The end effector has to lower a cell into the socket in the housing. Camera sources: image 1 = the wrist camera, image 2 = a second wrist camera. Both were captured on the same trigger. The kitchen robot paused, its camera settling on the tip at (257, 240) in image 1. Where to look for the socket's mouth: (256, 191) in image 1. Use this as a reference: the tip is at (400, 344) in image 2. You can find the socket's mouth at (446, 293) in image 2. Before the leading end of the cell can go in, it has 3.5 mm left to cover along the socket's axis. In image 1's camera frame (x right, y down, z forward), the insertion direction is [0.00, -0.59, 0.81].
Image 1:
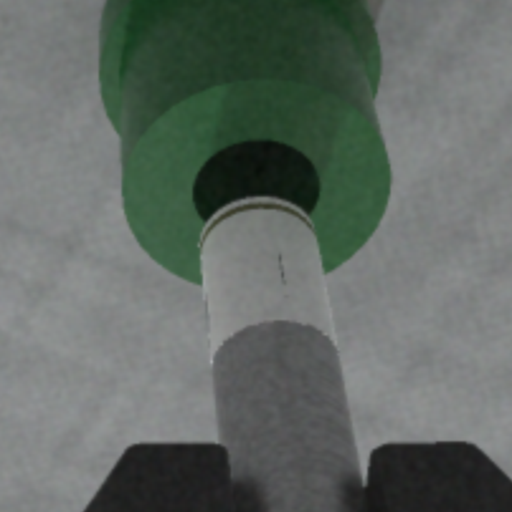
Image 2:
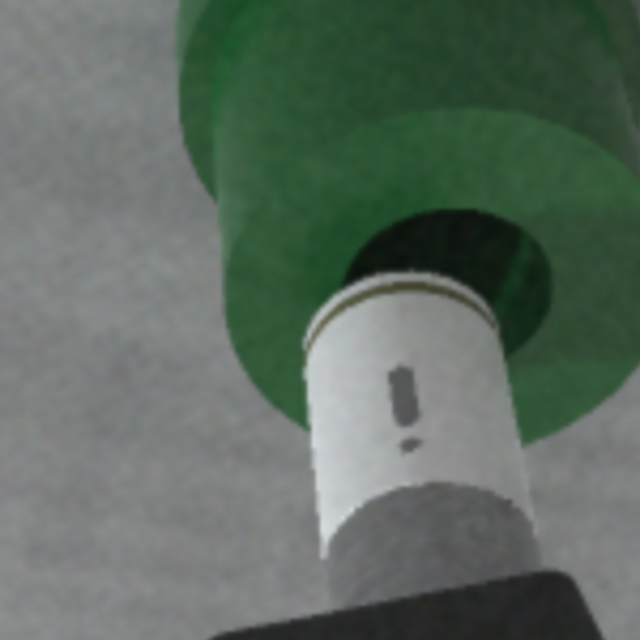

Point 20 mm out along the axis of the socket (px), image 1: (277, 339)
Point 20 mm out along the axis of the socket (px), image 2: (490, 546)
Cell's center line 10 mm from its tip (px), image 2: (418, 469)
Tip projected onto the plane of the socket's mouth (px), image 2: (395, 304)
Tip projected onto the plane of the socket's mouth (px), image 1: (254, 216)
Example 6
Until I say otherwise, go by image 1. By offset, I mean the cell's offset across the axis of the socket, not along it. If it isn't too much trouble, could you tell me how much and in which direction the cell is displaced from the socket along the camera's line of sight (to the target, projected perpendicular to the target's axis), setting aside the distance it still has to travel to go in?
2.8 mm away from the camera
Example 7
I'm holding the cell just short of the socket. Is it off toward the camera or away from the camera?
It's off away from the camera.
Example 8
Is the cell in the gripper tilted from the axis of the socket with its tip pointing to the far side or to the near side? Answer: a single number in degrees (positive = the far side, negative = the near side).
0
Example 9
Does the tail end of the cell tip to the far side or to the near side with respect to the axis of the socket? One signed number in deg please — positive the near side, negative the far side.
0
